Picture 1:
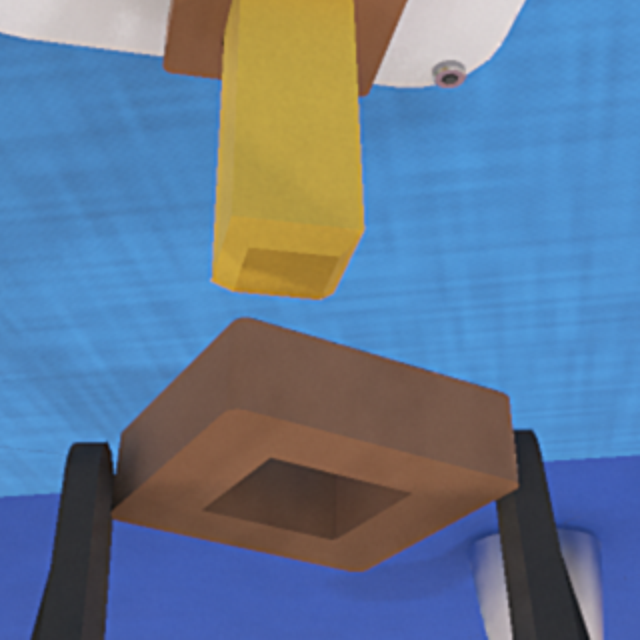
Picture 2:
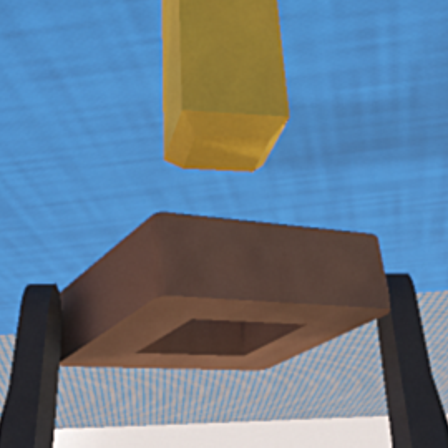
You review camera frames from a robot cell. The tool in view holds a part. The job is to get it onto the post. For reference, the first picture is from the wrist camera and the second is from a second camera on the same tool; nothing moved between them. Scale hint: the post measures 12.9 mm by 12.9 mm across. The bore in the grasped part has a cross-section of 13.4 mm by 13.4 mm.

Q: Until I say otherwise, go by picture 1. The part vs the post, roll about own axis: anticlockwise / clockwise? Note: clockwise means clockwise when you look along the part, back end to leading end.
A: clockwise
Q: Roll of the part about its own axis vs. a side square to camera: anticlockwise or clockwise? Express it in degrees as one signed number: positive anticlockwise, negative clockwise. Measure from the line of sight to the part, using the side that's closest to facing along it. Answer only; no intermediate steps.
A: -27
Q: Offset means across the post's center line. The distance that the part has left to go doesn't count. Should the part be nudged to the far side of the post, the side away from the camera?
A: No
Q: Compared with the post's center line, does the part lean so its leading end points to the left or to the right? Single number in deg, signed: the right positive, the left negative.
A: 2
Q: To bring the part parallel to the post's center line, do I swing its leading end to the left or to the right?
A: left
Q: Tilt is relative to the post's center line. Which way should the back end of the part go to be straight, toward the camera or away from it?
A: Away from the camera, by 3°.
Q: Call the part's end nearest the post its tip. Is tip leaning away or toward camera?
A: away
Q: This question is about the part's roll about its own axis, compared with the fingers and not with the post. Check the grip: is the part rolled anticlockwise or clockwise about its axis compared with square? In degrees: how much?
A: 29° clockwise
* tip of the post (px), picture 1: (285, 274)
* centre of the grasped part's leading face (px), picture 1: (307, 414)
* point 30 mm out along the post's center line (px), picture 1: (283, 607)
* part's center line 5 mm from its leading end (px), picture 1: (305, 469)
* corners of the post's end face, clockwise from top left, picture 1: (248, 247), (340, 256), (319, 300), (233, 292)
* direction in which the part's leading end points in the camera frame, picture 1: [0.03, -0.74, 0.68]
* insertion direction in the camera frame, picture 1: [-0.01, -0.77, 0.64]
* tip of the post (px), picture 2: (225, 154)
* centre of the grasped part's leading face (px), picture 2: (213, 264)
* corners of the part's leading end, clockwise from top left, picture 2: (55, 292), (155, 209), (382, 233), (256, 304)
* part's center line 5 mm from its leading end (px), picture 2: (217, 311)
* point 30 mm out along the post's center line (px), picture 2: (241, 428)
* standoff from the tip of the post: 13.6 mm
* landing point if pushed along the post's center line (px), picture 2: (208, 151)
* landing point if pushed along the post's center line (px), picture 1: (306, 280)
